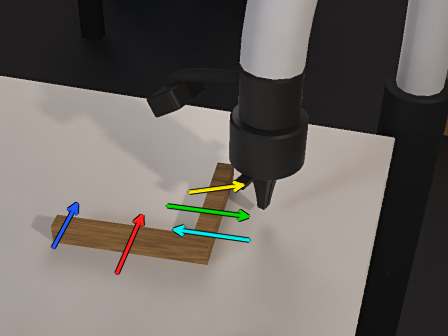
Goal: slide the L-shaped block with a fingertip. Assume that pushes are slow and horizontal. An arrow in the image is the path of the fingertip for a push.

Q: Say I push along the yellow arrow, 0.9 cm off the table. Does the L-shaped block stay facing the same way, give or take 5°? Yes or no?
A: No
